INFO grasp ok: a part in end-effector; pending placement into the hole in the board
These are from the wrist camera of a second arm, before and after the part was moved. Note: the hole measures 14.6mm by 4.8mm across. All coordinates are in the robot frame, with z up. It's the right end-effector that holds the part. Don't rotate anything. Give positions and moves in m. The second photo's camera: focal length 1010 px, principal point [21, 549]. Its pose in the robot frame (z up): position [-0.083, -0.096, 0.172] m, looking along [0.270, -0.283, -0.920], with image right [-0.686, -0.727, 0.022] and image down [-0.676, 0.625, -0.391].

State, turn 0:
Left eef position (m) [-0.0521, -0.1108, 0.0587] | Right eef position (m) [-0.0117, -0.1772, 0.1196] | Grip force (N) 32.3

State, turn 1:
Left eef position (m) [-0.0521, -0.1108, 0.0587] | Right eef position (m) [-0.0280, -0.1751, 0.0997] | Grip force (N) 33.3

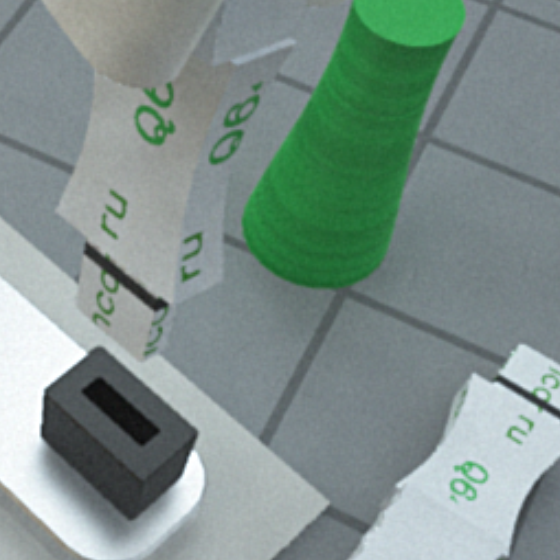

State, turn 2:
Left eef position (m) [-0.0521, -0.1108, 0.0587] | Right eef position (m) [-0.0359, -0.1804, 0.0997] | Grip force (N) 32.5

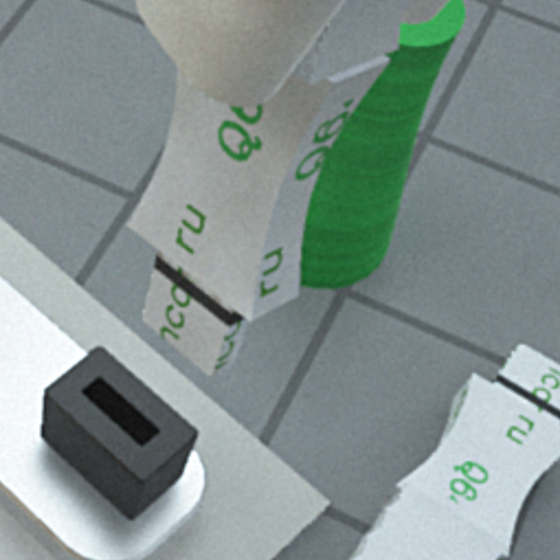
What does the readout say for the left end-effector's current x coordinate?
-0.0521 m
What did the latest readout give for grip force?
32.5 N
